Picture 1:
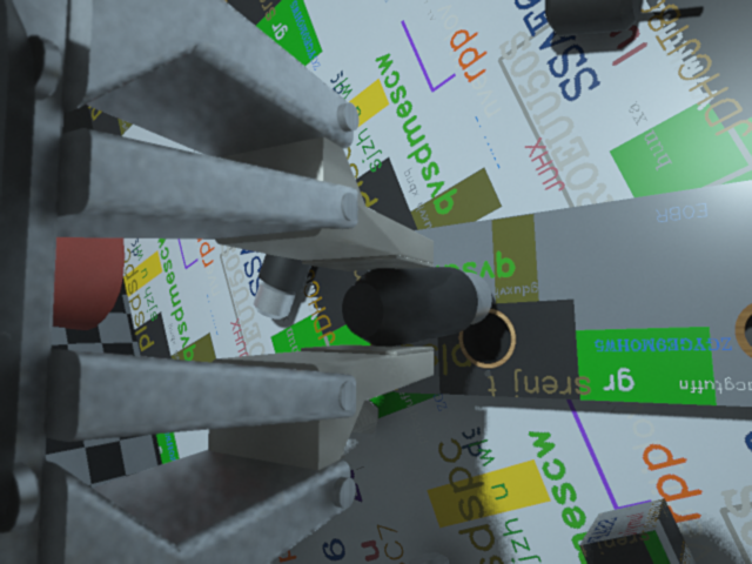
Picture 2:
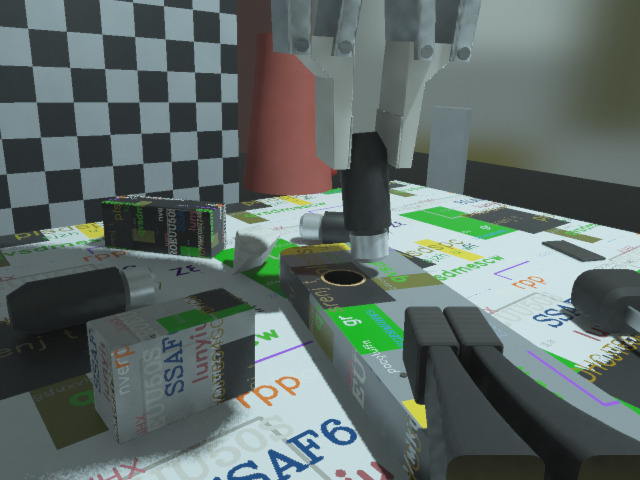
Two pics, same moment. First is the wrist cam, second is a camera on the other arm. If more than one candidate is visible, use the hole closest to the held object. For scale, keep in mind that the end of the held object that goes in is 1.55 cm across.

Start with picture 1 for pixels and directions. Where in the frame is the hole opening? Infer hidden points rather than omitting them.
(486, 338)

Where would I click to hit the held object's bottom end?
(471, 297)

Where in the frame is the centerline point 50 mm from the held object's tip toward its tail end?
(366, 309)

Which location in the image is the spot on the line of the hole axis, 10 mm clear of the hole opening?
(473, 338)

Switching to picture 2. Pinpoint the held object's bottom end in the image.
(370, 259)

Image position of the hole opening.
(343, 277)

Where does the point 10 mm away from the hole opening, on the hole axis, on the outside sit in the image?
(344, 254)

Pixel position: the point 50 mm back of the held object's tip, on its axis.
(361, 136)

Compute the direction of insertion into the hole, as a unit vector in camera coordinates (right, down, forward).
[-0.03, 0.96, 0.28]

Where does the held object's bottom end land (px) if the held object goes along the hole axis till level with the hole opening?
(369, 273)

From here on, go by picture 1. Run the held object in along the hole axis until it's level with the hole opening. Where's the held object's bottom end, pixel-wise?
(479, 298)

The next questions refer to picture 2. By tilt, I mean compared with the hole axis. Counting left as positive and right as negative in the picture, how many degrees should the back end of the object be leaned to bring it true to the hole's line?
-7°

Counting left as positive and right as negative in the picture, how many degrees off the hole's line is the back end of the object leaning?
7°

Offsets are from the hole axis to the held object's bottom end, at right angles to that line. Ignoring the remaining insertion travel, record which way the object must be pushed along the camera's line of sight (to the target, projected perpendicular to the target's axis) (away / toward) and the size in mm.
Toward, 6.5 mm

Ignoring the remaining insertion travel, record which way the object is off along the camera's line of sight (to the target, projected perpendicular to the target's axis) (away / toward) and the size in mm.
Away, 6.5 mm

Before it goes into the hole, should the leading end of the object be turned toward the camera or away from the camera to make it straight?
away

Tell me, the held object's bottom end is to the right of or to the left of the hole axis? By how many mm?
Right, 10.6 mm

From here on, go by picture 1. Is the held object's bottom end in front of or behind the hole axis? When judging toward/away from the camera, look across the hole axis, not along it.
Behind

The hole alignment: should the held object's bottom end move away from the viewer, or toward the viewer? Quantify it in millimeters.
Toward, 2.4 mm
